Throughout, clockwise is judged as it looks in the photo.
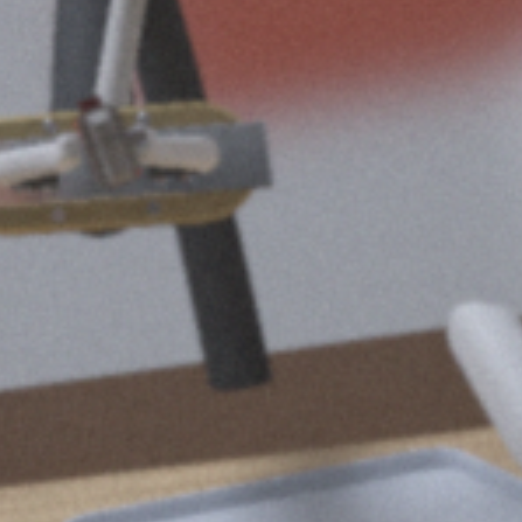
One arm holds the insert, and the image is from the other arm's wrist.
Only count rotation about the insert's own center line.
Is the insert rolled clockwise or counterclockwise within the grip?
counterclockwise
